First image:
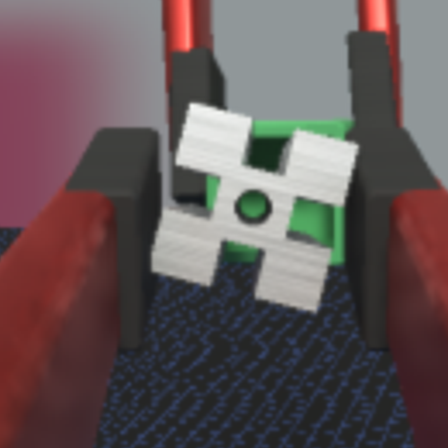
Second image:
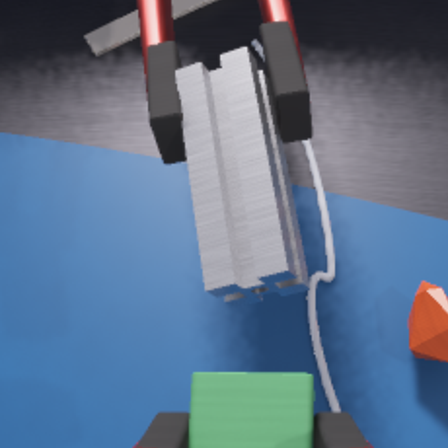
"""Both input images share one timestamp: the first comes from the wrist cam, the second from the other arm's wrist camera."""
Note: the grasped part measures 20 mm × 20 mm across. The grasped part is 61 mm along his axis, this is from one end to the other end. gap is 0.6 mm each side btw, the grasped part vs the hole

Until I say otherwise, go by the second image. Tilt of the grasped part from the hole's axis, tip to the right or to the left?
right

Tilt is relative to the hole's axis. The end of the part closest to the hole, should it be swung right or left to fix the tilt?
It should be swung left.

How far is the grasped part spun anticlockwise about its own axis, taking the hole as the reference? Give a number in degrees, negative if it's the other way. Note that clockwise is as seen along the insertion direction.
-14.4

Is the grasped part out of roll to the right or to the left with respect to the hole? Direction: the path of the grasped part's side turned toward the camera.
left

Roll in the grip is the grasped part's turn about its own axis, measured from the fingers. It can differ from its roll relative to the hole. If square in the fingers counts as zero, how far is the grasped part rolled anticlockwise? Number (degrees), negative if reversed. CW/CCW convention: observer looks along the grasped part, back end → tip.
-14.4

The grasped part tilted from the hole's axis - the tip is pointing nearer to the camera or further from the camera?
further

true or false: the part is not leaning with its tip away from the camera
false

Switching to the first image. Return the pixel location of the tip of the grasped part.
[253, 203]

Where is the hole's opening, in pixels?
[275, 194]

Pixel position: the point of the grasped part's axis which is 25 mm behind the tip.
[253, 205]

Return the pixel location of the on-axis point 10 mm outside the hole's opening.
[266, 198]

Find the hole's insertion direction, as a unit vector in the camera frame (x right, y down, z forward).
[0.14, 0.05, 0.99]

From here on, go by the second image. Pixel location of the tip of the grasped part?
[260, 290]

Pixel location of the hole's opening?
[256, 385]

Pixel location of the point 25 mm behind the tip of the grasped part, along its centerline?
[244, 194]

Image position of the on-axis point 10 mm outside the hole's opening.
[258, 343]

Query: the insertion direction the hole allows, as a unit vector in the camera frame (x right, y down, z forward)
[-0.04, 0.97, -0.25]

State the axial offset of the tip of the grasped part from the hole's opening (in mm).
22.9

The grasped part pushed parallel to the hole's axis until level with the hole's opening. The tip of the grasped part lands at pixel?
[256, 384]

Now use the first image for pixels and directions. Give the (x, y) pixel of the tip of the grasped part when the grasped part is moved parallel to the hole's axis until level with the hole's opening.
[275, 192]
